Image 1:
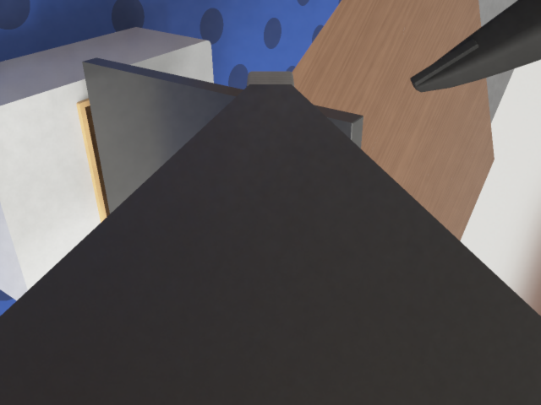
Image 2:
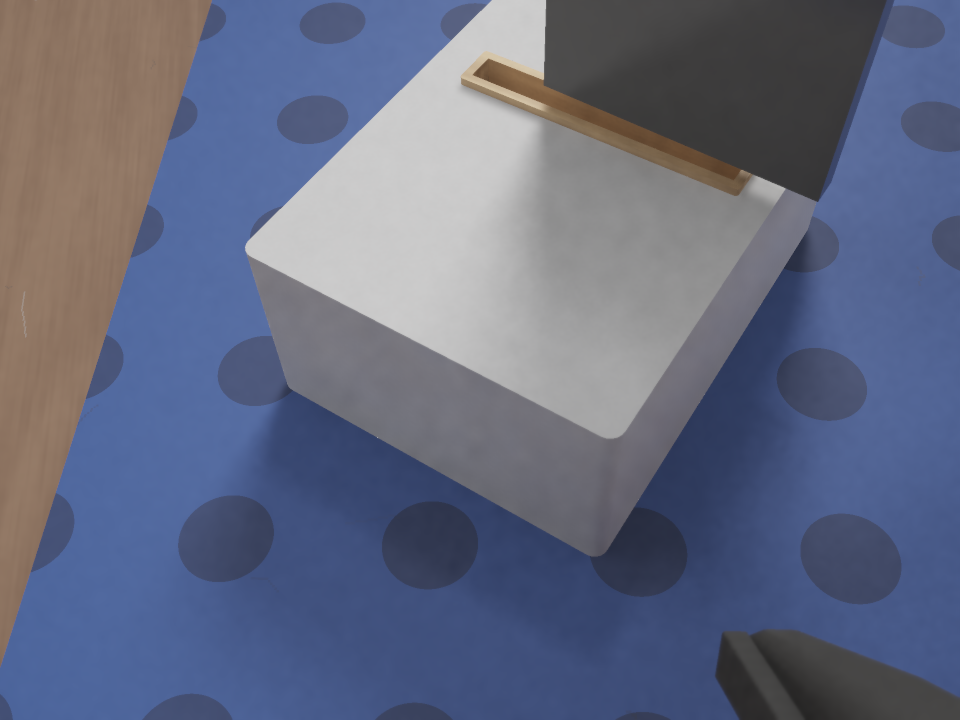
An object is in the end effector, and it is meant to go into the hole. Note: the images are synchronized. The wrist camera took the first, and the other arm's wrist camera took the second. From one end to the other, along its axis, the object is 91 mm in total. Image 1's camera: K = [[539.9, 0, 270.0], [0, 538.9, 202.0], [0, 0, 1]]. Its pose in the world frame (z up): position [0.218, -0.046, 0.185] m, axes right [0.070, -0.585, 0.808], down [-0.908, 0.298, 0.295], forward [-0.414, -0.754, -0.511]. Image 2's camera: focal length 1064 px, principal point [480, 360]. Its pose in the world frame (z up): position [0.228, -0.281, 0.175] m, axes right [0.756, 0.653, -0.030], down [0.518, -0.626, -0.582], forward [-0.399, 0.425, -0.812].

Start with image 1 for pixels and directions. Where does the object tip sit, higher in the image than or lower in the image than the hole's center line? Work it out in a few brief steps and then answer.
Tip at [103, 141], hole at [106, 179]
Gap along the axis ≈ 2.7 mm
Pushed straight in, it lands at [98, 139]
Its miss has a component of 33.7 px up in the image
Scale that way ≈ 2.96 px/mm
Offset = 33.7 / 2.96 = 11.4 mm
=> Higher

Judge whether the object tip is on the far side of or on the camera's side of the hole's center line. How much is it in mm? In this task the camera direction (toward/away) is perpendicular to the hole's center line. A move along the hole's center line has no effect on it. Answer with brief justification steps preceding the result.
Image 1: tip at [103, 141], hole at [106, 179]
Image 2: tip at [681, 132], hole at [604, 116]
Let g be the gap along the axis, d the offset away from image 1's camera, and s the offset downward in image 1
s ≈ -11.4 mm
In image 1 it looks -5.7 mm out along the axis: 0.68 g + 0.73 d + 0.03 s = -5.7
In image 2 it looks -2.0 mm out along the axis: 0.75 g - 0.28 d + 0.6 s = -2.0
Solving: g = 2.8 mm, d = -9.9 mm
=> Camera's side, 9.9 mm

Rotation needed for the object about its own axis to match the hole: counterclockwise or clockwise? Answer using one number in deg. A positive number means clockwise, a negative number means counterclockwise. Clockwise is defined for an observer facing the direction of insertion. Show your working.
Across its tip, its midline runs from [88, 59] to [115, 212]
Matched to the hole, that would run from [87, 59] to [117, 211]
So it's rolled about 1° clockwise
=> -1

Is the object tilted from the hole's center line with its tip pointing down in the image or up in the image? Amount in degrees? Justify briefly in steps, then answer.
Tip at [103, 141]
20 mm back along its center line: [146, 155]
If it were straight, that would be at [145, 156]
The difference has a component of 1.2 px up in the image
At about 3.23 px/mm, that's 1.2 / 3.23 = 0.4 mm
Its rear end leans asin(0.4 / 20) = 1° that way, so its tip points down in the image
=> Down, 1 degree
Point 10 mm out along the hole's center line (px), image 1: [126, 187]
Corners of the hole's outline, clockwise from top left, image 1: [84, 107], [99, 102], [124, 239], [112, 247]
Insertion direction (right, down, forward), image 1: [-0.81, -0.29, 0.51]
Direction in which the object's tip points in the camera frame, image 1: [-0.82, -0.28, 0.51]
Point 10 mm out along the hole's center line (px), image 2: [608, 72]
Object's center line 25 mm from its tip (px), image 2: [701, 14]
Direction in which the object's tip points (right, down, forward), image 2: [0.03, 0.57, 0.82]
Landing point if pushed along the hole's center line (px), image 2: [679, 144]

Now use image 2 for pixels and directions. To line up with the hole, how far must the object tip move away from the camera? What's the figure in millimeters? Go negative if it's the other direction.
5.6

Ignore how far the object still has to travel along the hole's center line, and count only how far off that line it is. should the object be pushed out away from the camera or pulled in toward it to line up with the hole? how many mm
pushed out away from the camera, 5.6 mm

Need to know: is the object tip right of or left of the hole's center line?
Right
